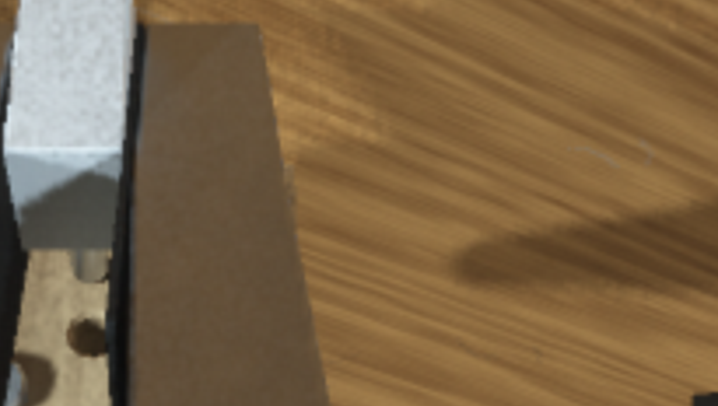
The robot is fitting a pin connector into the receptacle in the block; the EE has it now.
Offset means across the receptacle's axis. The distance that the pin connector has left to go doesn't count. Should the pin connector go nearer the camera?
Yes

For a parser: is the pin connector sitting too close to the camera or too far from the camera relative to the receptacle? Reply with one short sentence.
It is too far from the camera.

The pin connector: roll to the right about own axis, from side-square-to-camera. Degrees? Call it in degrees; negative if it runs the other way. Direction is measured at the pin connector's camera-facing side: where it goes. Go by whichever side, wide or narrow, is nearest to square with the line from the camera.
-9

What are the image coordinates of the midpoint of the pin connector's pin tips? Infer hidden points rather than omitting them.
(91, 230)

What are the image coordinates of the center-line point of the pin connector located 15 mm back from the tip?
(78, 130)

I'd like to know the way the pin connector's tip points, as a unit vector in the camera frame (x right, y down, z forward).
[0.00, 0.57, 0.82]

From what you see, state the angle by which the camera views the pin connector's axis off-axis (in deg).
33

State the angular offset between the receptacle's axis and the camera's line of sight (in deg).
33

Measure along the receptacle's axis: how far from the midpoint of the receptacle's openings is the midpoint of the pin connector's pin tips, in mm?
8.4 mm

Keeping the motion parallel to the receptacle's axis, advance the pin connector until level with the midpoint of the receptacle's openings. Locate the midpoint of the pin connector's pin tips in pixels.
(98, 281)

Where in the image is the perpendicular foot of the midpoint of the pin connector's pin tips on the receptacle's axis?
(90, 244)

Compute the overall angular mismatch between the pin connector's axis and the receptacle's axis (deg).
2
